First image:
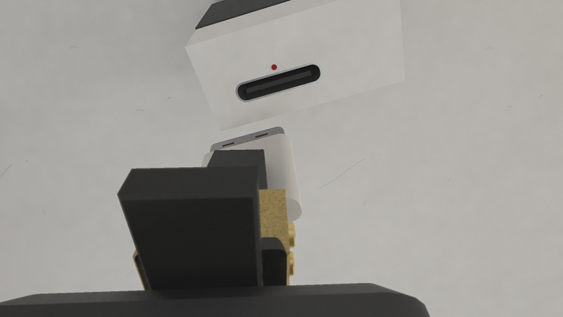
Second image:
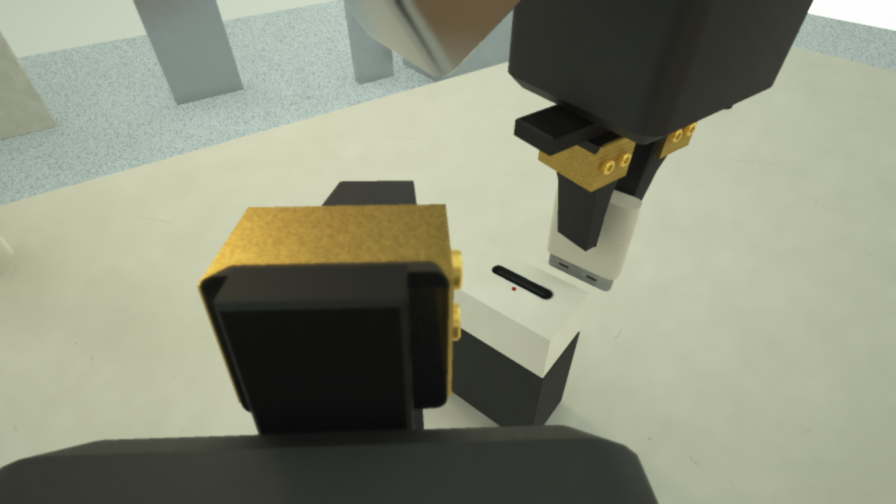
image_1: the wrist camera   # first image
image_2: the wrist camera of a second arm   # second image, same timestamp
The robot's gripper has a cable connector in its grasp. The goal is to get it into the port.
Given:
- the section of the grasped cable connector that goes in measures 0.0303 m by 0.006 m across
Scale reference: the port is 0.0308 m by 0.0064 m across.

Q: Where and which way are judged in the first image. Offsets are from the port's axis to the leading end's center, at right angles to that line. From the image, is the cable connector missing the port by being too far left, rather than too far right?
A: Yes

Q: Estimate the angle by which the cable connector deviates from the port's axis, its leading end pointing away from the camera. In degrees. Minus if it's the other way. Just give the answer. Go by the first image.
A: 0.0

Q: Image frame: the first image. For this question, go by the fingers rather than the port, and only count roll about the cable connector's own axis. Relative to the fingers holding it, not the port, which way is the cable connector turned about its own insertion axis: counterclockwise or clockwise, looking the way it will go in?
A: Counterclockwise

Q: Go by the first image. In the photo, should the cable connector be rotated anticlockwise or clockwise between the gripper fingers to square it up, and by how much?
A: It should be rotated 15.3° clockwise between the fingers.

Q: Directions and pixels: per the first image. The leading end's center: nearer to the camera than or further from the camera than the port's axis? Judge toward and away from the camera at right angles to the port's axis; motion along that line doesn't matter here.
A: Further

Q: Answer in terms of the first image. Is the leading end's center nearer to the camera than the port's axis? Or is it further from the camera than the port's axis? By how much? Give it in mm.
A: 24 mm further
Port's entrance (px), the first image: (278, 82)
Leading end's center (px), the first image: (247, 141)
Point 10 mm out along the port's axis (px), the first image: (280, 93)
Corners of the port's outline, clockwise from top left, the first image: (235, 86), (318, 62), (321, 79), (241, 102)
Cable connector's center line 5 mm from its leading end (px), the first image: (247, 147)
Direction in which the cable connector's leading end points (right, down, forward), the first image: [-0.06, -0.55, 0.84]
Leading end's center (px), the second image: (578, 274)
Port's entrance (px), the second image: (521, 281)
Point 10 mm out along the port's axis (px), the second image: (523, 265)
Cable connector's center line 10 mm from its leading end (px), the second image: (582, 258)
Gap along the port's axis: 1 mm
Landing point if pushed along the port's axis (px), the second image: (578, 275)
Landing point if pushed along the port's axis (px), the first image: (247, 140)
